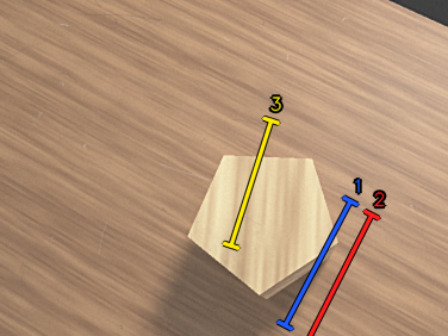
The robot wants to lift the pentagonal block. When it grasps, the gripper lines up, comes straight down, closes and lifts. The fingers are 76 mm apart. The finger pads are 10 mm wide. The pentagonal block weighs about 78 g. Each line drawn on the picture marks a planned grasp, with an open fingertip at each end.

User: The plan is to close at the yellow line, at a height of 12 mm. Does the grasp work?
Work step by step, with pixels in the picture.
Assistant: Open fingertips: (231, 245) and (271, 120)
Way in: a finger hits the pentagonal block at (212, 234).
Answer: No
